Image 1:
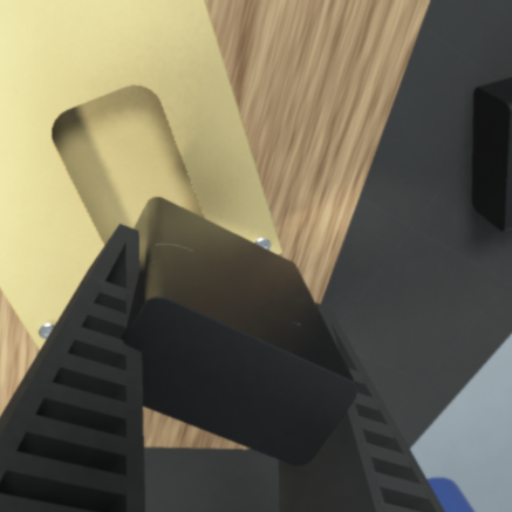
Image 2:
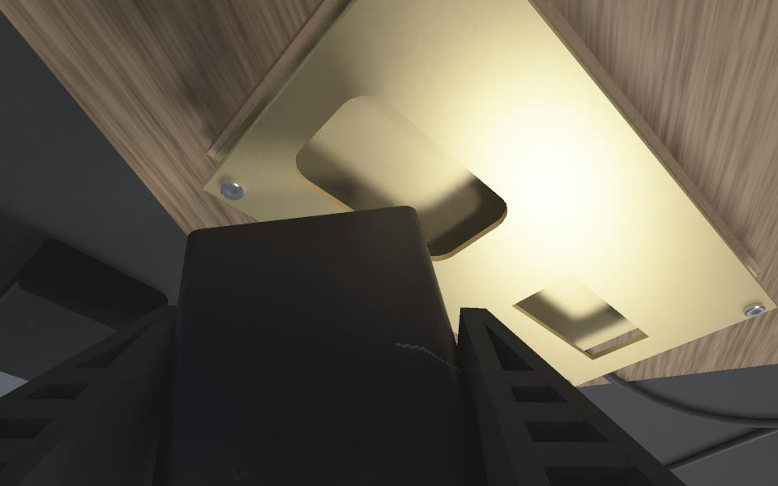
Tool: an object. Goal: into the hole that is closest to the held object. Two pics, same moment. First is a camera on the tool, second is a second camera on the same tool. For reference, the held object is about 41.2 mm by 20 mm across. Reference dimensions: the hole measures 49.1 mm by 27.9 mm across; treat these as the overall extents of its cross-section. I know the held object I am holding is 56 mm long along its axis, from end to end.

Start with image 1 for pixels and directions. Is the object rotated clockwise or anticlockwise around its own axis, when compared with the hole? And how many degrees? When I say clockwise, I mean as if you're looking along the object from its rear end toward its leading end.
Anticlockwise, 42°
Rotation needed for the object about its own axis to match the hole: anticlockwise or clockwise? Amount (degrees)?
Clockwise, 42°
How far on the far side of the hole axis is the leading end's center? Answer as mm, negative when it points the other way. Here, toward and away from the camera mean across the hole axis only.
15.7
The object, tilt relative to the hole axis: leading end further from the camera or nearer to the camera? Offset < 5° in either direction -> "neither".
Further
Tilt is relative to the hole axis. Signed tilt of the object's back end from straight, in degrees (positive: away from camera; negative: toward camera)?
-9°
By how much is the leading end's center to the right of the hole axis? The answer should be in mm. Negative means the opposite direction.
11.1
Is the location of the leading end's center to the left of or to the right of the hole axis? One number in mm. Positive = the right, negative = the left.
11.1
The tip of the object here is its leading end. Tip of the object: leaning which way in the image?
Right
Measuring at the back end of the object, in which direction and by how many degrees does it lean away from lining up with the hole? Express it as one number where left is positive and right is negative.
+5°
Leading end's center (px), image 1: [210, 265]
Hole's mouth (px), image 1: [135, 188]
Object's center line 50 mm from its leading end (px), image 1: [230, 369]
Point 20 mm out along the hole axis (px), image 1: [145, 221]
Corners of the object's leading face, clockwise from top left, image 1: [151, 191], [302, 266], [262, 330], [115, 264]
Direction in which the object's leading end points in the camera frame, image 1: [-0.10, -0.44, 0.89]
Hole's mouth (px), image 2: [405, 191]
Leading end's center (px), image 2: [310, 252]
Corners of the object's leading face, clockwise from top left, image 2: [182, 229], [418, 202], [412, 270], [214, 296]
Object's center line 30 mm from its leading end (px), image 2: [323, 402]
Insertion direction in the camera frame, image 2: [0.00, -0.72, 0.69]
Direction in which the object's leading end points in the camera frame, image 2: [-0.17, -0.75, 0.64]
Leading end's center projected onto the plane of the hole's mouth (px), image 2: [322, 180]
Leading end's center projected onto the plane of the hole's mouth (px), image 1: [193, 225]
